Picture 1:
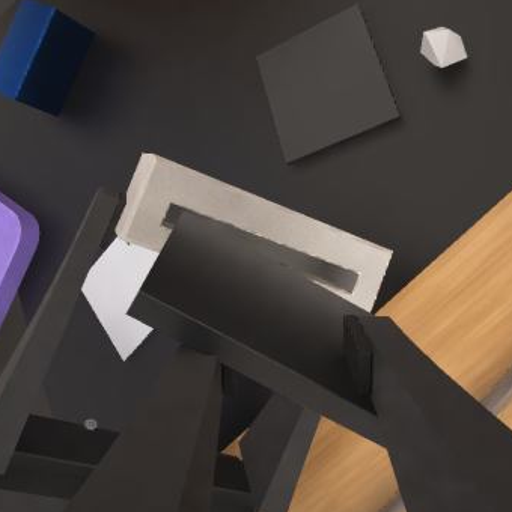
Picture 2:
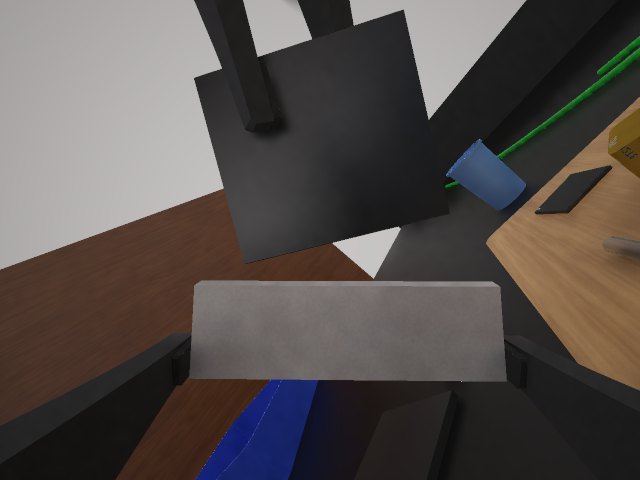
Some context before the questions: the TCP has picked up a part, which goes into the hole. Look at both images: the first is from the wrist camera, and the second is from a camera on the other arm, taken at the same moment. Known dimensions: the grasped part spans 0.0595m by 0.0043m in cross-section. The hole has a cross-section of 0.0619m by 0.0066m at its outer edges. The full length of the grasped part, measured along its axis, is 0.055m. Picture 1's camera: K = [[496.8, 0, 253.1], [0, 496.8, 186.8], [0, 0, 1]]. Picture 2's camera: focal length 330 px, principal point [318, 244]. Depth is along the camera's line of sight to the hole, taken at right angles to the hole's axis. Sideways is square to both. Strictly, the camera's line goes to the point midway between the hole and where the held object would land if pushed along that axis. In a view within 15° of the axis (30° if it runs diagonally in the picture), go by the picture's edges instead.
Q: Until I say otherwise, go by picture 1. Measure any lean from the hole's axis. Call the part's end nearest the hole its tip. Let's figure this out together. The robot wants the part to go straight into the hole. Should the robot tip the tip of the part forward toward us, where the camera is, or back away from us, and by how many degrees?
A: Forward toward us, 13 degrees.

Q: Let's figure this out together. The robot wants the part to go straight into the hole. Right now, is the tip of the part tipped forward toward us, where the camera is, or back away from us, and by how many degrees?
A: Back away from us, 13 degrees.

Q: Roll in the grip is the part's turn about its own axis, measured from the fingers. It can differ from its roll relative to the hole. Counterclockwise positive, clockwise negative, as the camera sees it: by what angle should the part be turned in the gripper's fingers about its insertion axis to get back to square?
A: 30°

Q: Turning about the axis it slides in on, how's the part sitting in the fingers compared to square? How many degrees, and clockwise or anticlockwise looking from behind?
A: 30 degrees clockwise

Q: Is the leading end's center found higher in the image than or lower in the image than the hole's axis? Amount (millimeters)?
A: lower, 3.1 mm

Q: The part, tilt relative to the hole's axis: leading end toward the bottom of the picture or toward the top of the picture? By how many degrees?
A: up, 14°

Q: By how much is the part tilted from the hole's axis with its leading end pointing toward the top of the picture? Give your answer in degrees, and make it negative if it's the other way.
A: 14

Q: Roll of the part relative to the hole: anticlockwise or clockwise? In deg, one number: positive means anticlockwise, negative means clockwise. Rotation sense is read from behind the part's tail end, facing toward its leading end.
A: -6

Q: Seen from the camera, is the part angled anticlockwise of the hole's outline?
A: No
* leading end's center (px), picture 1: [280, 272]
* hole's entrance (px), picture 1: [268, 252]
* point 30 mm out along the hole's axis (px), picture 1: [315, 277]
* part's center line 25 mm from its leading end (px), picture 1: [289, 312]
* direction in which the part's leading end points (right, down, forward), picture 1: [-0.02, -0.17, 0.99]
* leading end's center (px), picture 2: [343, 239]
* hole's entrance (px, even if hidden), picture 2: [342, 281]
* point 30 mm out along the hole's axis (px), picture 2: [342, 182]
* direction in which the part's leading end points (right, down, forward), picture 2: [0.25, 0.97, 0.07]
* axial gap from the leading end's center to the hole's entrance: 12.0 mm
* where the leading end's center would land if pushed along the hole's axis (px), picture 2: [343, 281]
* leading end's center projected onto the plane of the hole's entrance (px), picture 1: [264, 262]
